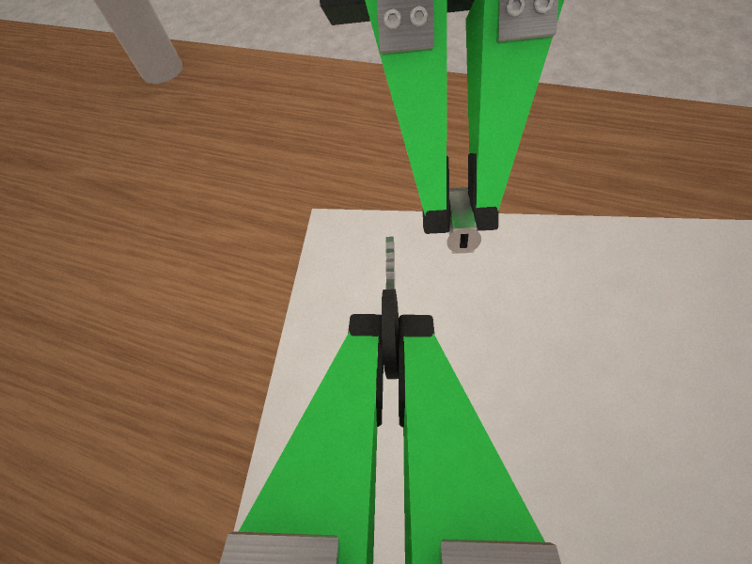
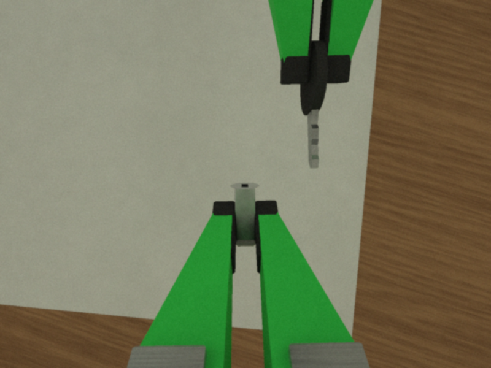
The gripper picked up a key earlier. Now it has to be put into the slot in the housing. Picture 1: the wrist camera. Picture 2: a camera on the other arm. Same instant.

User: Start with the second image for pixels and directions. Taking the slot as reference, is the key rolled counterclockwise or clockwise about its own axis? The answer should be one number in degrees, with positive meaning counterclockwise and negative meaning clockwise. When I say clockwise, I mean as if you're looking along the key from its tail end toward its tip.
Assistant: 0
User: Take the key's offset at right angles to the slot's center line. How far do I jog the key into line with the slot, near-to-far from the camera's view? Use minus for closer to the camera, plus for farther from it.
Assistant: +8 mm
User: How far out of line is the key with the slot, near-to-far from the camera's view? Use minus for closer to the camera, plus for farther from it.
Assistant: -8 mm
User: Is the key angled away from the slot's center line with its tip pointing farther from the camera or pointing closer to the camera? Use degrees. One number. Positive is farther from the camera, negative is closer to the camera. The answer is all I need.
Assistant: -14
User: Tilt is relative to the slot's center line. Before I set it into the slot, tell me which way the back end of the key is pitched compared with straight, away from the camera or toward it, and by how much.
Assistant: Away from the camera by 14°
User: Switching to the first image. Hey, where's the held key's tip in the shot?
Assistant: (389, 238)
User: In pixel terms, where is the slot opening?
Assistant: (464, 241)
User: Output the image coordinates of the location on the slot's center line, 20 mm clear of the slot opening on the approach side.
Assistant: (471, 280)
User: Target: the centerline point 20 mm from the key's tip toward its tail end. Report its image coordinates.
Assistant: (390, 290)
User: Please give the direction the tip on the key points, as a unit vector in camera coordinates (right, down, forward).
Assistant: [0.00, -0.89, 0.46]
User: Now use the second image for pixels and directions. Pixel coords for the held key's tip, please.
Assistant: (314, 168)
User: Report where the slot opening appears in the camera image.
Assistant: (244, 185)
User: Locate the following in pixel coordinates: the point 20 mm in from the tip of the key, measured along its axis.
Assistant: (313, 117)
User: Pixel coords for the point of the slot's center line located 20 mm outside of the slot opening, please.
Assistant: (244, 139)
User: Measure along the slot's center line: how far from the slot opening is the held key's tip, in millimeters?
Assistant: 9 mm
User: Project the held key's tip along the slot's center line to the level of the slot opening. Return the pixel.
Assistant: (313, 190)
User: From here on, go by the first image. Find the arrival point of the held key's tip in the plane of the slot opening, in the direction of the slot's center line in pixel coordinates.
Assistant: (390, 221)
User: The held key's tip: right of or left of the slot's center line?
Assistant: Left
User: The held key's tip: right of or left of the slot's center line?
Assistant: Left
